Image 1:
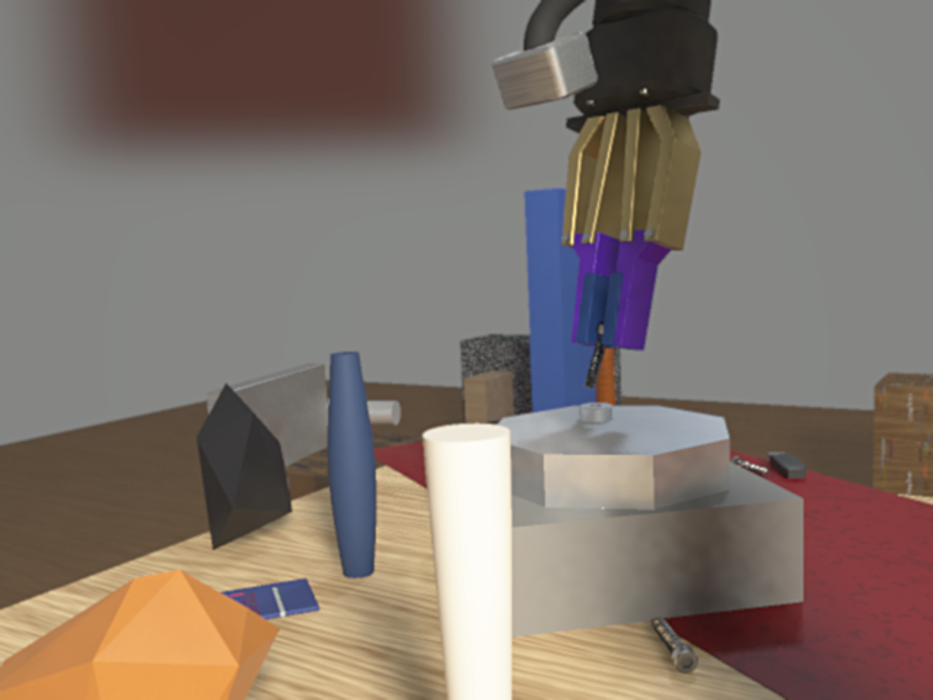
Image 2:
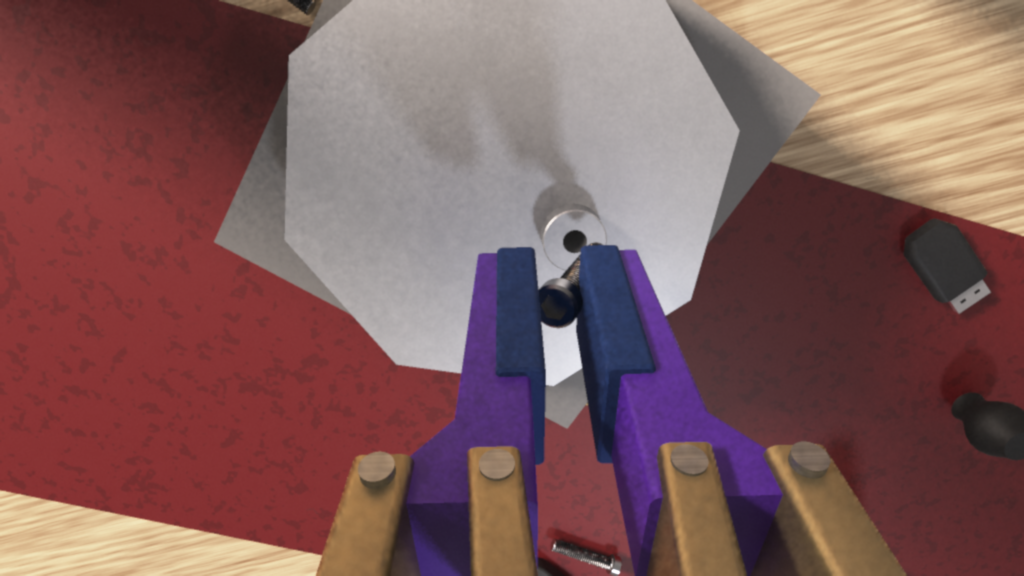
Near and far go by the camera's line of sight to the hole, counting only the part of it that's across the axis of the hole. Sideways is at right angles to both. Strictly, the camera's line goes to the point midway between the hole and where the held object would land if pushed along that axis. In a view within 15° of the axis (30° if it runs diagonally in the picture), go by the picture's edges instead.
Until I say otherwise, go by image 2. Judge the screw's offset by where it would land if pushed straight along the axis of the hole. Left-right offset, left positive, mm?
-4 mm

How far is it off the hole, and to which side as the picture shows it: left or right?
4 mm to the right

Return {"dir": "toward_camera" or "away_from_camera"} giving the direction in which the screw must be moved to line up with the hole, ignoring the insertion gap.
{"dir": "toward_camera"}

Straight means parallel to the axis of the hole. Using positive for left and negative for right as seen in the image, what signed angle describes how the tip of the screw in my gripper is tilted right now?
-20°

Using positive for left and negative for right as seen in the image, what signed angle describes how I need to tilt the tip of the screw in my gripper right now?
20°
